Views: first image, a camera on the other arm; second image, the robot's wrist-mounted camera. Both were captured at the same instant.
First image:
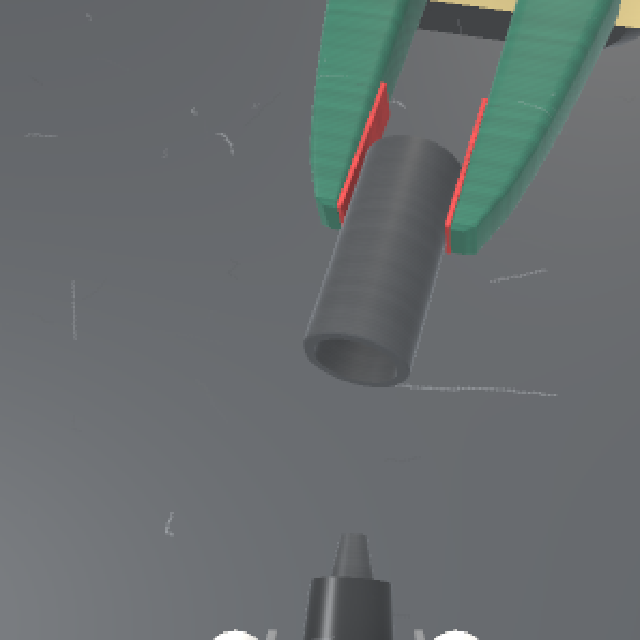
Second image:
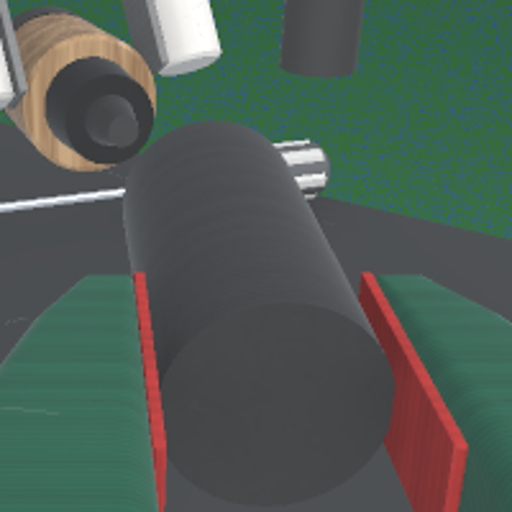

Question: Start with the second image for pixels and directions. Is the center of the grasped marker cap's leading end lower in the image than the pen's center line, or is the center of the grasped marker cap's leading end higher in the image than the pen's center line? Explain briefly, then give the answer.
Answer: Leading end at (208,202), pen at (123,131)
Gap along the axis ≈ 26.7 mm
Pushed straight on, it lands at (135,142)
Its miss has a component of 12.4 px down in the image
Scale that way ≈ 8.24 px/mm
Offset = 12.4 / 8.24 = 1.5 mm
Answer: Lower

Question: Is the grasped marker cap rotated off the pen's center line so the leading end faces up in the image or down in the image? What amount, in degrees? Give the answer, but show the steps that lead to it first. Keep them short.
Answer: Leading end at (208,202)
30 mm back along its center line: (256,350)
If it were straight, that would be at (334,305)
The difference has a component of 42.5 px down in the image
At about 11.98 px/mm, that's 42.5 / 11.98 = 3.5 mm
Its back end leans asin(3.5 / 30) = 7° that way, so its leading end points up in the image
Answer: Up, 7°

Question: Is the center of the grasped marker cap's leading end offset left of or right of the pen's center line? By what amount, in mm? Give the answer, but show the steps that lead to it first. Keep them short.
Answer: Leading end at (208,202), pen at (123,131)
Gap along the axis ≈ 26.7 mm
Pushed straight on, it lands at (135,142)
Its miss has a component of 11.9 px right
Scale that way ≈ 8.08 px/mm
Offset = 11.9 / 8.08 = 1.5 mm
Answer: Right, 1.5 mm

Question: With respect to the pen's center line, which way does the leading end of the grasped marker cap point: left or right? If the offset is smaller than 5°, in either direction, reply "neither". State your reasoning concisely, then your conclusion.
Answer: Leading end at (208,202)
30 mm back along its center line: (256,350)
If it were straight, that would be at (334,305)
The difference has a component of 71.6 px left
At about 12.07 px/mm, that's 71.6 / 12.07 = 5.9 mm
Its back end leans asin(5.9 / 30) = 11° that way, so its leading end points right
Answer: Right
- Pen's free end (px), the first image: (353,535)
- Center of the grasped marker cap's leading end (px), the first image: (355,361)
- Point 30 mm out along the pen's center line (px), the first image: (364,338)
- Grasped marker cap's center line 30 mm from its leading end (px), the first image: (402,207)
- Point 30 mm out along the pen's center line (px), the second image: (205,197)
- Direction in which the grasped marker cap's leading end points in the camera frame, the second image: [-0.03, -0.46, 0.89]
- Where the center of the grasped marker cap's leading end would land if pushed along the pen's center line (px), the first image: (345,537)
